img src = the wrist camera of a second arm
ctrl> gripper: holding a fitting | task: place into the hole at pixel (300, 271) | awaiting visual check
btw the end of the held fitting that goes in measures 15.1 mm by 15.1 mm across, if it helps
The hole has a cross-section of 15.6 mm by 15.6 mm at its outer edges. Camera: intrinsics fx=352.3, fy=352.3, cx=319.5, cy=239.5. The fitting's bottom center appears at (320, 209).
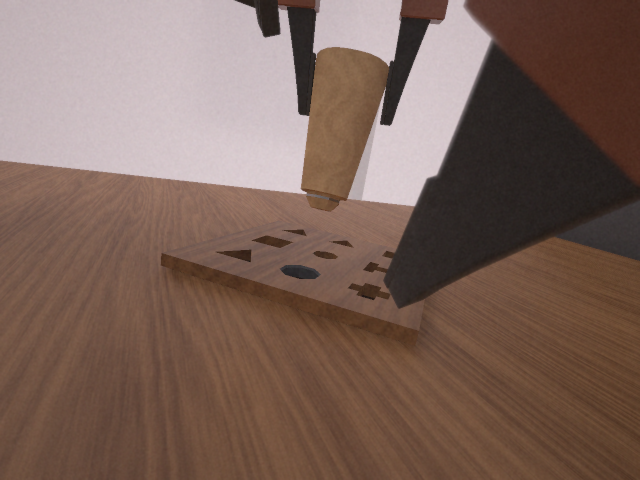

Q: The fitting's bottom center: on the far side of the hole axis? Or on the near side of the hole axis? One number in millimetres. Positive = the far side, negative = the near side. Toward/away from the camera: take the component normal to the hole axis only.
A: +11.4

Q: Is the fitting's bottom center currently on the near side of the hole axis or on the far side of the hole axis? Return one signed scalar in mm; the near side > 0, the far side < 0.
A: -11.4

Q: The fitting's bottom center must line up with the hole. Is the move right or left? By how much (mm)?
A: left, 4.6 mm

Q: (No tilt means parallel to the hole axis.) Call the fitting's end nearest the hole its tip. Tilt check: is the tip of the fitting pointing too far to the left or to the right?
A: left

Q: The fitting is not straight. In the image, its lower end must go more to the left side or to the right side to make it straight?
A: right

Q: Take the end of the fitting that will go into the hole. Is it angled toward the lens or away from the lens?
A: Toward the lens

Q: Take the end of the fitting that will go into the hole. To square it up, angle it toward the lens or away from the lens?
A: Away from the lens

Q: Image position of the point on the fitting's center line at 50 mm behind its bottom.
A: (345, 101)

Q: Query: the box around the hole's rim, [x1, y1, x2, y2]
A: [282, 265, 318, 278]

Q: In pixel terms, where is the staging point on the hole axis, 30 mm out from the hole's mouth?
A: (310, 205)

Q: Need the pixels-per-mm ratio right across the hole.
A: 2.2

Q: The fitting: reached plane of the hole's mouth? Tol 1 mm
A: no

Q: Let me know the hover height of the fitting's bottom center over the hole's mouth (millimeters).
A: 27.4 mm

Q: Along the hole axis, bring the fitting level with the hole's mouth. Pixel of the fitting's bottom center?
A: (311, 265)

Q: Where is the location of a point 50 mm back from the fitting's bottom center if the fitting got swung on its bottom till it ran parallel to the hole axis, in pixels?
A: (339, 94)
